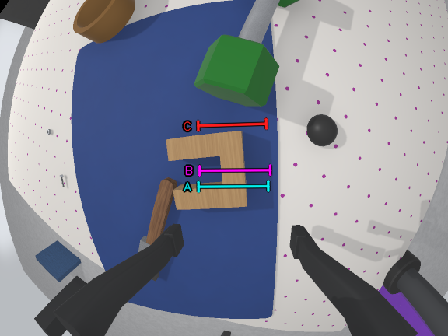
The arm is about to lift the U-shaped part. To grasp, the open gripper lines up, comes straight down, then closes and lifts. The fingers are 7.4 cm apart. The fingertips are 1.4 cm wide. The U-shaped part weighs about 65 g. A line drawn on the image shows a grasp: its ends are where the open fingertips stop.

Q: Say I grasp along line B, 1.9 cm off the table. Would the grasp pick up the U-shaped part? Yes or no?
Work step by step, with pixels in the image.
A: Open fingertips: (199, 170) and (270, 170)
Way in: clear.
The fingers overlap it by 0.5 cm from their tips.
Width at the pads: 2.3 cm
Once gripped, the pads press on it head-on.
Weight: about 65 g
Center of mass: (212, 170), 2.4 cm horizontally from the middle of where it's gripped
The pads can hold that.
Answer: Yes
